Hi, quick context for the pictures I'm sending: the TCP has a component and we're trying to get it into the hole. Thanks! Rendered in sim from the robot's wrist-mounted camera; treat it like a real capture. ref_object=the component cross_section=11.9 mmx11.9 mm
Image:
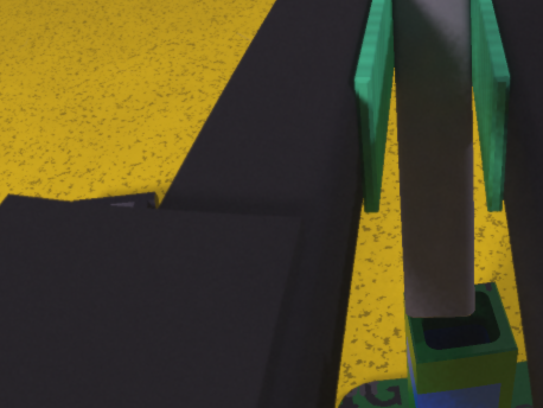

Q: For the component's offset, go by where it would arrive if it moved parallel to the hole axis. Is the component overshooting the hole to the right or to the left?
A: left
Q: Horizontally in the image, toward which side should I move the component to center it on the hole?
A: The right.
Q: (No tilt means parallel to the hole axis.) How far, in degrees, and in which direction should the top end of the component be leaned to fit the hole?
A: 2° to the right
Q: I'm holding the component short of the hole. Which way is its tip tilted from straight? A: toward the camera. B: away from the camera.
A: A
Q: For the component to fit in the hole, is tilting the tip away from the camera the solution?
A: Yes
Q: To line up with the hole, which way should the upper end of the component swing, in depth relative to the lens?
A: Toward the lens
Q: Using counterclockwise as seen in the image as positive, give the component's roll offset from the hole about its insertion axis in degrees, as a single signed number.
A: -9
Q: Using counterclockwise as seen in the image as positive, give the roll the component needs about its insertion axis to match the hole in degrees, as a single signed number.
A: 9
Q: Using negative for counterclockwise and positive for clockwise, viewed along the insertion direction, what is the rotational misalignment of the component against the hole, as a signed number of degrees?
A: +9°
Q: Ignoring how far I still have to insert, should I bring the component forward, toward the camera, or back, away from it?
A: I should bring it forward.
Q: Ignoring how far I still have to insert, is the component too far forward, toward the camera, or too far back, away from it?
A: It's too far back.
